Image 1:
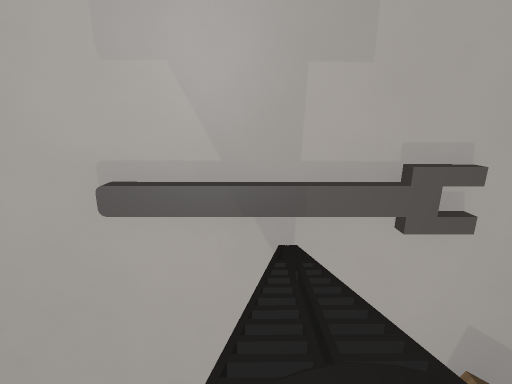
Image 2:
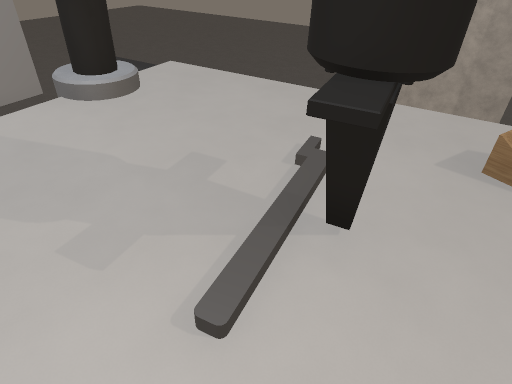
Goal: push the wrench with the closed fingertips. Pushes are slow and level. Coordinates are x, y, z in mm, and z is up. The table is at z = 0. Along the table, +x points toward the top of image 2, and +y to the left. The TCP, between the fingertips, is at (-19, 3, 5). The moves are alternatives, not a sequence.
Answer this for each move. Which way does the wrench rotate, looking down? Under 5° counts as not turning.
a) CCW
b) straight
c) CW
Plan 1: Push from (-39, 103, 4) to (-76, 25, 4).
a
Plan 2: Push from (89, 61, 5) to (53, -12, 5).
c
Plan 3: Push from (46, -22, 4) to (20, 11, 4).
b
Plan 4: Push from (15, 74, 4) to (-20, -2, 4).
a
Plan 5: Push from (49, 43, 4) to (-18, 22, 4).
b
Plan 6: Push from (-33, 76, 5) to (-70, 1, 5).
a
